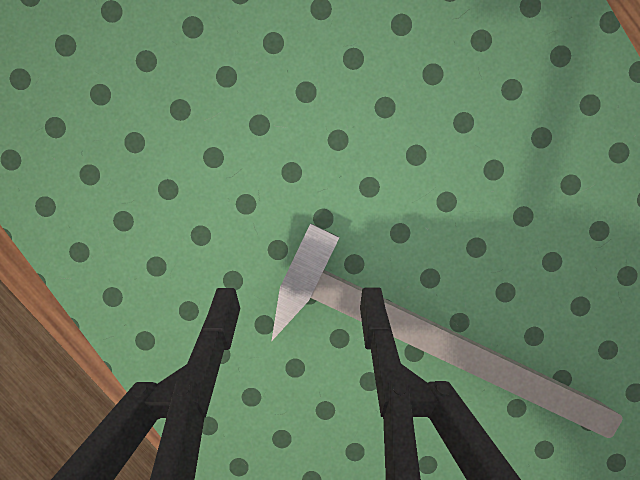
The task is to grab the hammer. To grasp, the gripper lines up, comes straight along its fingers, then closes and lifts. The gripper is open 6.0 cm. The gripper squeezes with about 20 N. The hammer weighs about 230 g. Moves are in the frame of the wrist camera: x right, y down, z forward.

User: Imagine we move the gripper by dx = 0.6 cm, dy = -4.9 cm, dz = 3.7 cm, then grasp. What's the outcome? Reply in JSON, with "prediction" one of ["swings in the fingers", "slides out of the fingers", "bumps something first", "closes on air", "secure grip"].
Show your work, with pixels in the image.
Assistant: Open fingertips: (263, 206) and (361, 206)
Their height above the table: 2.3 cm
Way in: clear.
Between the pads: nothing. They close 0.5 cm to the side of it.
Answer: {"prediction": "closes on air"}
